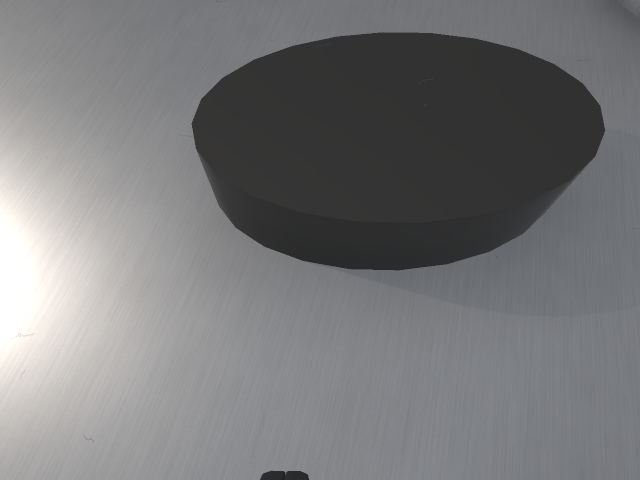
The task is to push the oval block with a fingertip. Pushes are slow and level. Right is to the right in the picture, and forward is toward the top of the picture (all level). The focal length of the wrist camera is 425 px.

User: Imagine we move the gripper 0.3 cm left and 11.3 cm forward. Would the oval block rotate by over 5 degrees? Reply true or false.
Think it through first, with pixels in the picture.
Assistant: The push goes from (285, 477) to (288, 153).
In the picture, it goes mostly up.
The center of mass is at (390, 148). Projected to the push's height, it's at (389, 155).
The push's line passes left of the center of mass.
Pushing up, left of the center of mass, turns it clockwise.
Answer: true

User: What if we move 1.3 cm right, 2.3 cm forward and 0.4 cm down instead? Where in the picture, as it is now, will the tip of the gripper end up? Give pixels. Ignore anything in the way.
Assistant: (332, 390)

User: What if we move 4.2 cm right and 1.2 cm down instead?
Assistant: (427, 476)

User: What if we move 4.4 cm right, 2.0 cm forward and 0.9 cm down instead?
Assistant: (430, 404)
